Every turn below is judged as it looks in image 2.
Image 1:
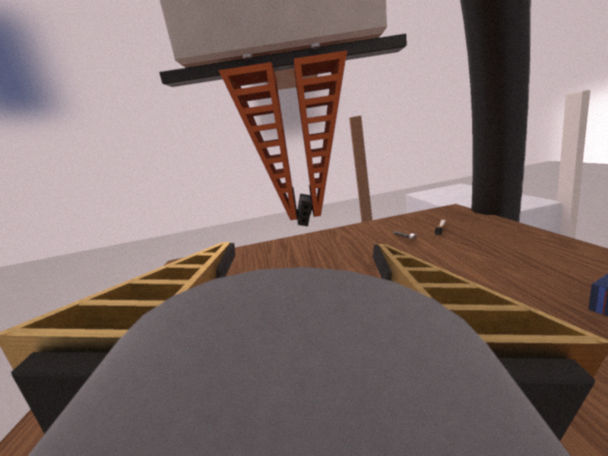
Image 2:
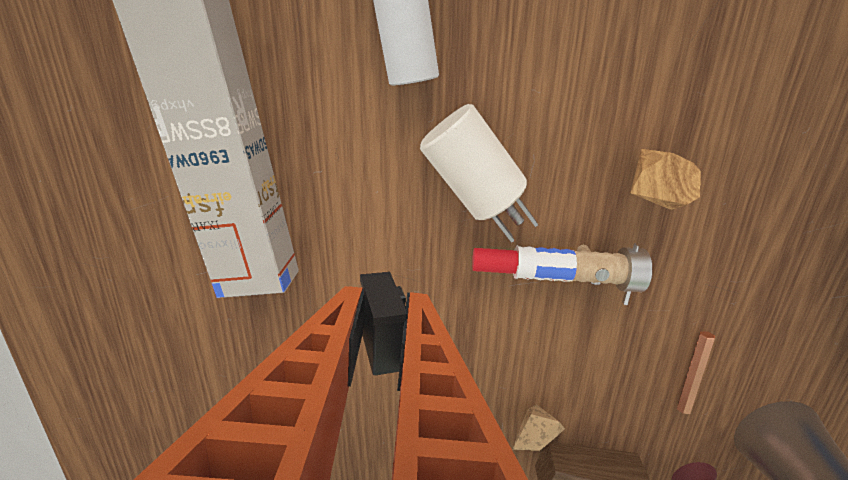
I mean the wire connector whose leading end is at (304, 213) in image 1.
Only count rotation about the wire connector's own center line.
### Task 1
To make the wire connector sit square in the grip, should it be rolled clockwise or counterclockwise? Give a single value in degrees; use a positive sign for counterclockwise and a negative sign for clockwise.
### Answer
-18
